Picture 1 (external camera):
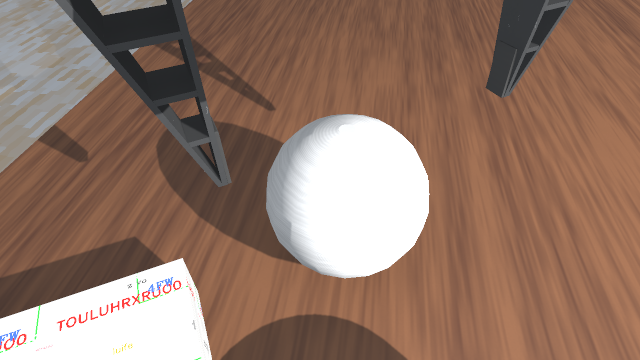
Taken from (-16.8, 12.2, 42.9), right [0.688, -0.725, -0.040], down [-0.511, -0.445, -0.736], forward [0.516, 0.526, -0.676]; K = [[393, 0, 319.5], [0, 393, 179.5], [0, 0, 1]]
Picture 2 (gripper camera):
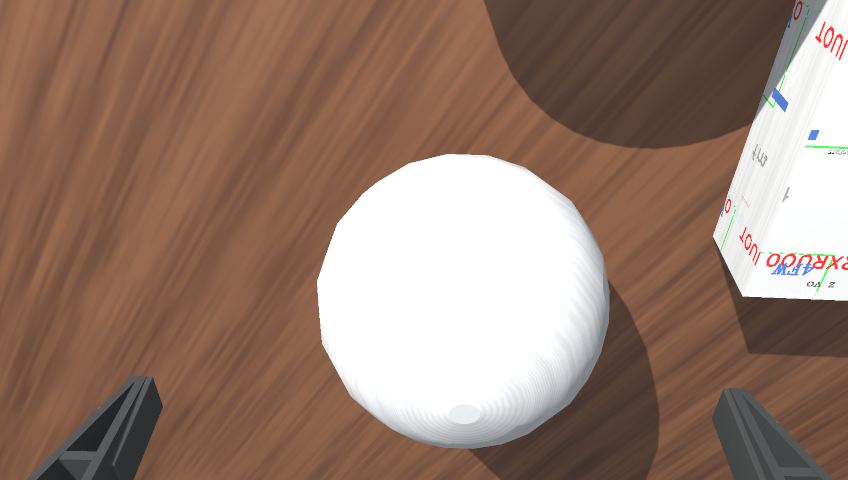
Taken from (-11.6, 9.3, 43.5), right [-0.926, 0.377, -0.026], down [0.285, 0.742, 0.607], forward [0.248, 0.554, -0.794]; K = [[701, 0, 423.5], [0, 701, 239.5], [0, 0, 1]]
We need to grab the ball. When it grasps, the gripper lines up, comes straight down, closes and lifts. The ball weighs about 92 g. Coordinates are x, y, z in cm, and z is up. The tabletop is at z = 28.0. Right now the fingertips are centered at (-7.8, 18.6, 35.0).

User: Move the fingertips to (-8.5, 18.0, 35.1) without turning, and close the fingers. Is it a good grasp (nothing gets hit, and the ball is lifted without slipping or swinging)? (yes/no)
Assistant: no

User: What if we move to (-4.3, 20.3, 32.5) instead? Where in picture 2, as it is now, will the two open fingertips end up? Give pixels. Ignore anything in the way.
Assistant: (114, 386) and (542, 395)

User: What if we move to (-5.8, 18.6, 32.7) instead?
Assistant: (120, 328) and (591, 337)
